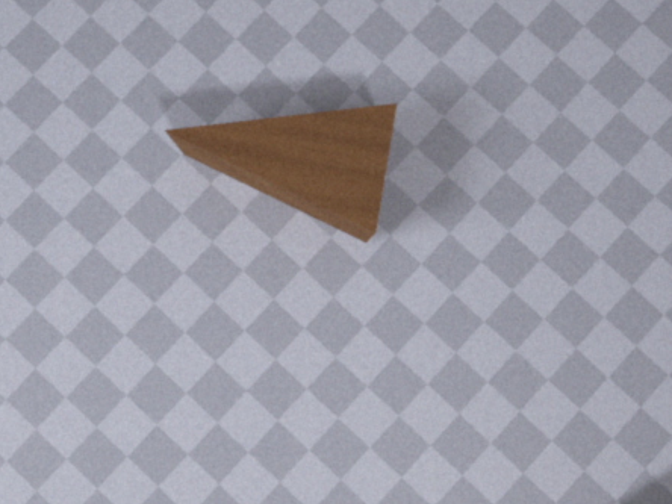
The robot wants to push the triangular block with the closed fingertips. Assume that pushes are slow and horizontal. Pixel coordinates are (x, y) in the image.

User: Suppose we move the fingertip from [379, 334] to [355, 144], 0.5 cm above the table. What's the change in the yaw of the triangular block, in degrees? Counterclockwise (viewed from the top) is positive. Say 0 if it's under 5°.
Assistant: 55

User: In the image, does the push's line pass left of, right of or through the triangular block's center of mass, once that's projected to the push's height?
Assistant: Right of it

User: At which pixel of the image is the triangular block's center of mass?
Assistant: [311, 166]
